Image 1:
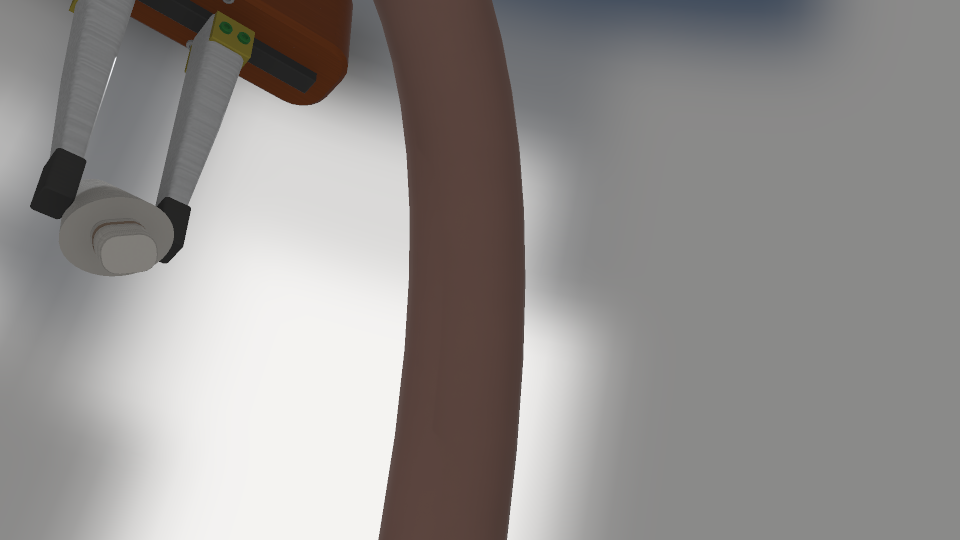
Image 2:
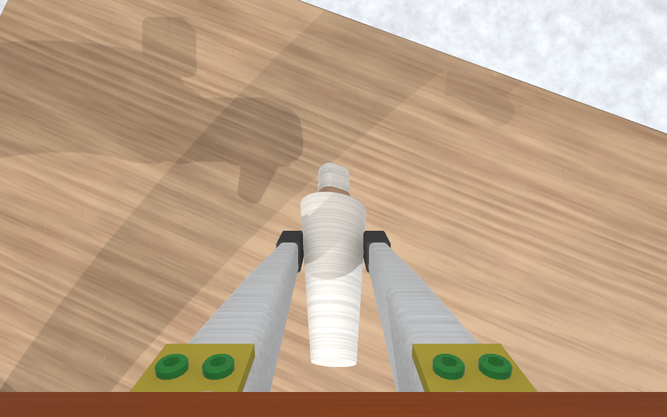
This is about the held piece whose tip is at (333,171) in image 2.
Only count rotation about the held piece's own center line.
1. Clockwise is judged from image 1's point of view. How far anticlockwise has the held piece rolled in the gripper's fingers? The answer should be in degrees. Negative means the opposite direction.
29
